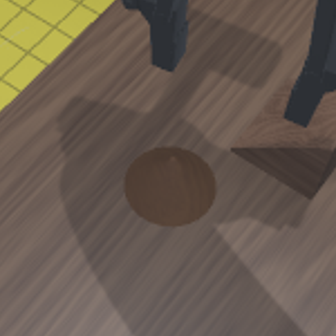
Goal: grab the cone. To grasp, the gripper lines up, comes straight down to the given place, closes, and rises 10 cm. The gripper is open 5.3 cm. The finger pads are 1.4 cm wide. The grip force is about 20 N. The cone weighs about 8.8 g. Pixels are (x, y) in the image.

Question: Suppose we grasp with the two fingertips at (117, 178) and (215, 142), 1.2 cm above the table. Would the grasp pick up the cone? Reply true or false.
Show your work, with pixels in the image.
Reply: Way in: clear.
The fingers overlap it by 1.3 cm from their tips.
They meet a corner or a slope.
That's too steep for friction to hold.
Answer: false
